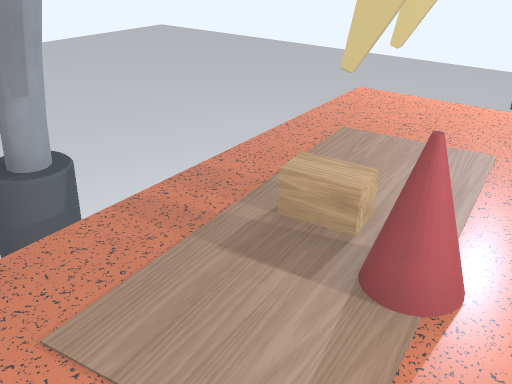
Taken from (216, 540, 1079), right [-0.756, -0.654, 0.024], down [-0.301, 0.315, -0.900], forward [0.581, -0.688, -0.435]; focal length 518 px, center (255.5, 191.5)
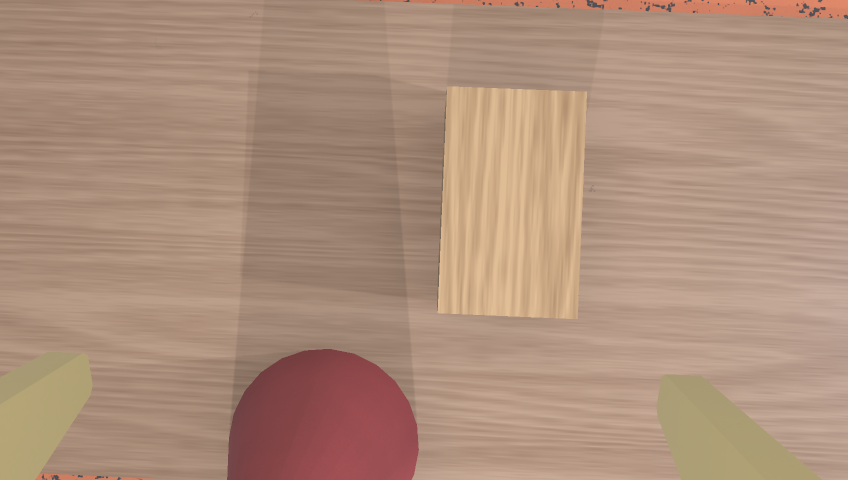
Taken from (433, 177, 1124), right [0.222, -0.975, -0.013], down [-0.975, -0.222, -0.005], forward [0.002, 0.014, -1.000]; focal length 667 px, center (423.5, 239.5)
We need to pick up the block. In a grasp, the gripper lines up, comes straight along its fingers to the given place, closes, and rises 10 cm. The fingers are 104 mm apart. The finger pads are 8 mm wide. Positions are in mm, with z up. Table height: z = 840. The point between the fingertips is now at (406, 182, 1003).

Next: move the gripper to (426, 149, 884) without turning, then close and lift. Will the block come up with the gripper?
Yes.

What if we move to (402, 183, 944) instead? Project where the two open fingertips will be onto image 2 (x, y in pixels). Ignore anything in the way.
(192, 342) and (576, 356)

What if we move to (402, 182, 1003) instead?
(85, 391) and (654, 412)

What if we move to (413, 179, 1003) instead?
(113, 337) and (682, 357)
